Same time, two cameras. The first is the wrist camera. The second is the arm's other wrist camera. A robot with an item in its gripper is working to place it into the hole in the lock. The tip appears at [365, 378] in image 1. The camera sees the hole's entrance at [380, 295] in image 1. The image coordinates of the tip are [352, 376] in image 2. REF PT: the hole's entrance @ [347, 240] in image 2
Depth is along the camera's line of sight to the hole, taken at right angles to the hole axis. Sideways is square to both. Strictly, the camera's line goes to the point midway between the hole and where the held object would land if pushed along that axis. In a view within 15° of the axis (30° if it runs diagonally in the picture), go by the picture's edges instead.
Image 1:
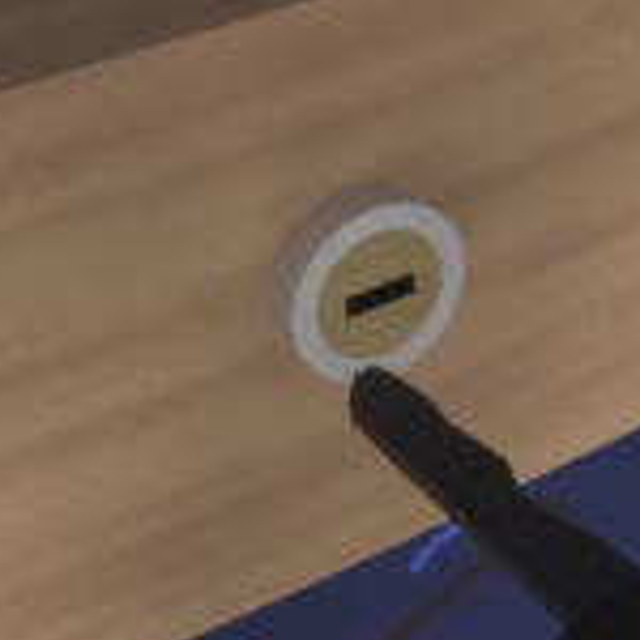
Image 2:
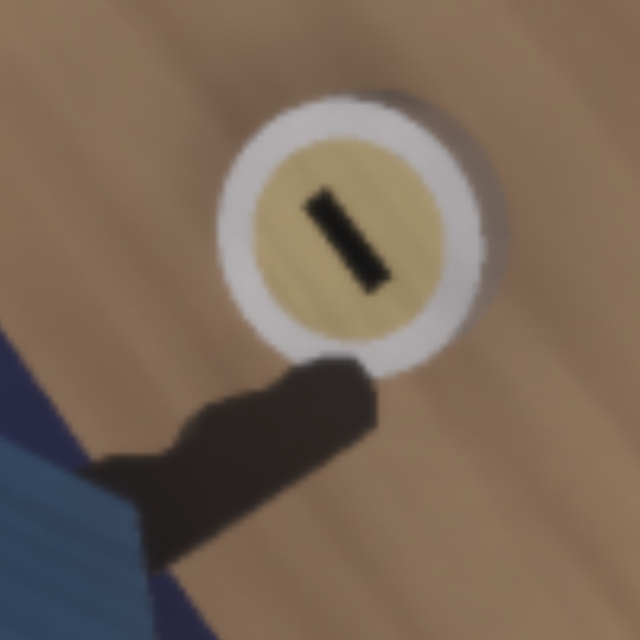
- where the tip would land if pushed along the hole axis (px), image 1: [305, 322]
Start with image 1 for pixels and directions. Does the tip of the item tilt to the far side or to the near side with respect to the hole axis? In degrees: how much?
far side, 1°
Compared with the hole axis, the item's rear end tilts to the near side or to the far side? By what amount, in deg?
near side, 1°
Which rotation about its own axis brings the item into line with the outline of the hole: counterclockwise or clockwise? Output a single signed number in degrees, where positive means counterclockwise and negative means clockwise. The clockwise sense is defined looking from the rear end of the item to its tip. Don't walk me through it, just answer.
-3
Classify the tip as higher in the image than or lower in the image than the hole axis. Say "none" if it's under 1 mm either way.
lower
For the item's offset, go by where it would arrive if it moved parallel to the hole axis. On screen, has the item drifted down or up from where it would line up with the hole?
Down
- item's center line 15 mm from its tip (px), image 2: [234, 448]
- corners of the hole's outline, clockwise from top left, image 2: [301, 205], [326, 184], [394, 276], [368, 296]
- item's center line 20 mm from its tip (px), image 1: [512, 515]
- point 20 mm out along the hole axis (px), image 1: [522, 413]
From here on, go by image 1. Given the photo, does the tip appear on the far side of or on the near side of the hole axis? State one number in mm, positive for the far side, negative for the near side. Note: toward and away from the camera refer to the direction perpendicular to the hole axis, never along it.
-4.2
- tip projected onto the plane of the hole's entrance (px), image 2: [417, 339]
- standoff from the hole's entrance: 9.2 mm
